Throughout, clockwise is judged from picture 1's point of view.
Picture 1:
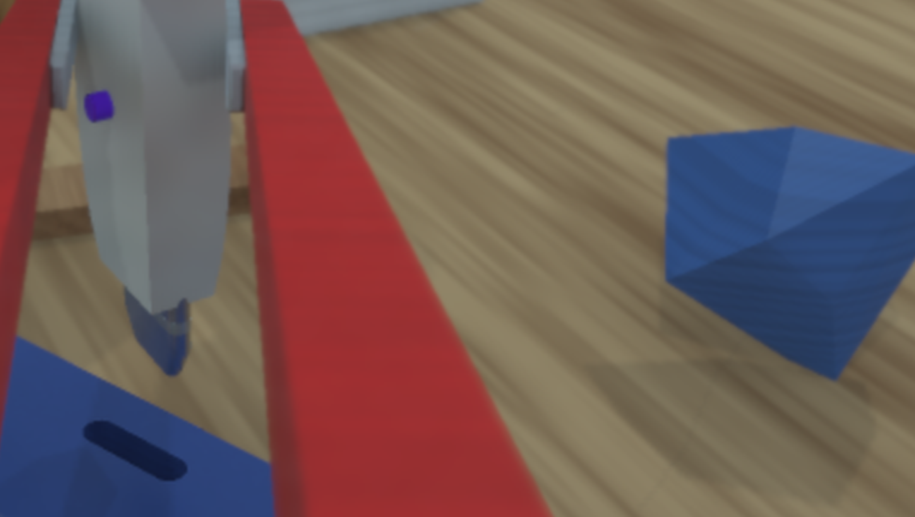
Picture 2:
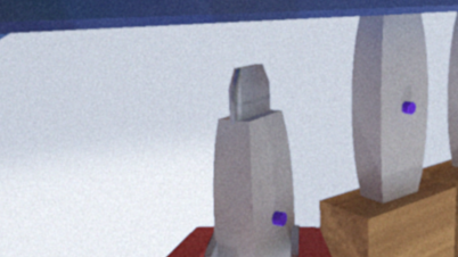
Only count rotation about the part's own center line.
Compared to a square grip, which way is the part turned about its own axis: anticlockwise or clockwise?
anticlockwise
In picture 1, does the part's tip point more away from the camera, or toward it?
away
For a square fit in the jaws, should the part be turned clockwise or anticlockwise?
clockwise
